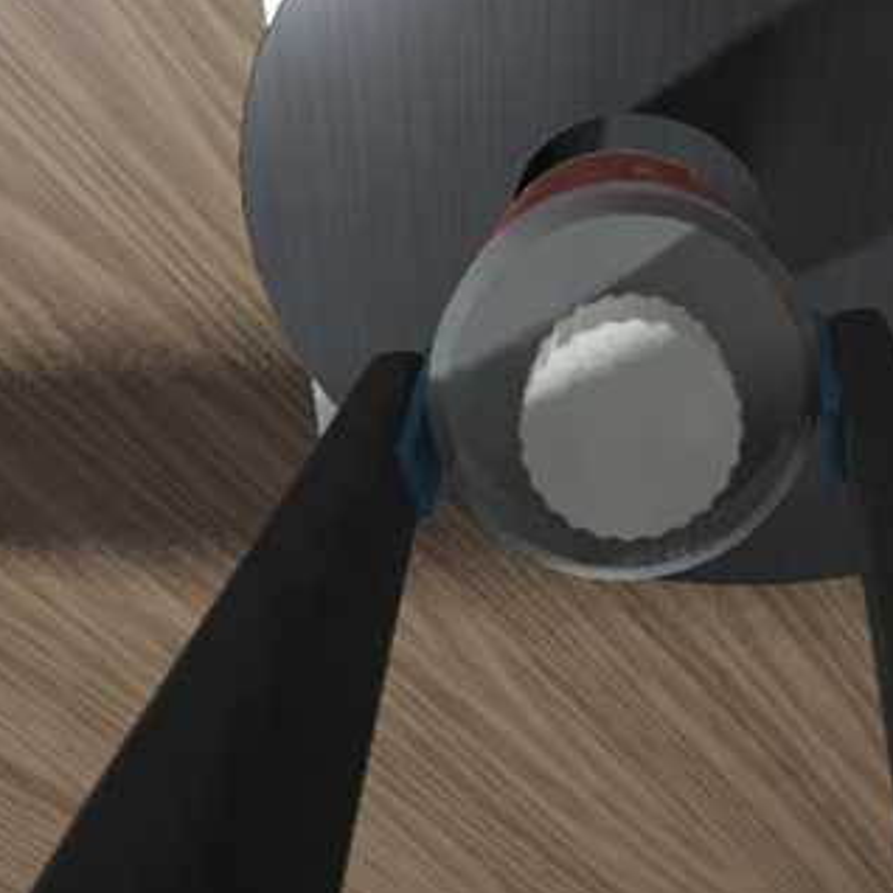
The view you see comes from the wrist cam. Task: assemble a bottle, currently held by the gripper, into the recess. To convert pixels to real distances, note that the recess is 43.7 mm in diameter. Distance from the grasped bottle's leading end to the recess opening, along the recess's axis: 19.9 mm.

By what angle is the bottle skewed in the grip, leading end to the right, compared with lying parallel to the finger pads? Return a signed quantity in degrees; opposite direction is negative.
-7

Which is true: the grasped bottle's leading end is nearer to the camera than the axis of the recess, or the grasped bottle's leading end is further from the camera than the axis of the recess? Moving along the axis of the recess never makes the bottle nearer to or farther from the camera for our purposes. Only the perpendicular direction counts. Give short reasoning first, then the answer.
Leading end at (619, 275), recess at (640, 227)
Gap along the axis ≈ 19.9 mm
Pushed straight in, it lands at (637, 204)
Its miss has a component of 21.9 px nearer to the camera
Scale that way ≈ 4.92 px/mm
Offset = 21.9 / 4.92 = 4.5 mm
So: Nearer

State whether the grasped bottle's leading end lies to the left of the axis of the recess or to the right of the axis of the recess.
Left

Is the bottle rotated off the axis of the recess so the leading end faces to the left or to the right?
Left

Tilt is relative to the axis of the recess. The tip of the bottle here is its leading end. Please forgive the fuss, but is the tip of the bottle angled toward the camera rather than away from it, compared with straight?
No

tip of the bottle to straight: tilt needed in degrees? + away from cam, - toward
-28°

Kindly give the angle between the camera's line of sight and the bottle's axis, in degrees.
10

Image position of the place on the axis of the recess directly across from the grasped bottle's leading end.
(622, 299)

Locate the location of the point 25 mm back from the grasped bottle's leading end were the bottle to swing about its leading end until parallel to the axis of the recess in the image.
(590, 386)
